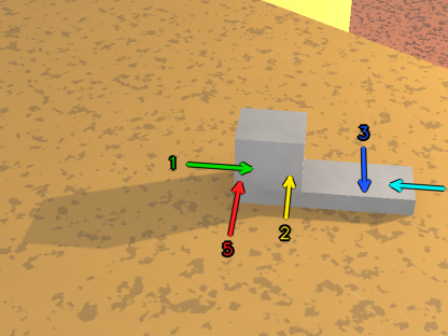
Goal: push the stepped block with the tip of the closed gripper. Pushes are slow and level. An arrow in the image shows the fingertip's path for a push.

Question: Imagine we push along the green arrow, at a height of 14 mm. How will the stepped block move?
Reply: It slides along with almost no turn.

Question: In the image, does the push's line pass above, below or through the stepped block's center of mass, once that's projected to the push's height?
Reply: Through it

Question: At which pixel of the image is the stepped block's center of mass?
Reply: [296, 166]
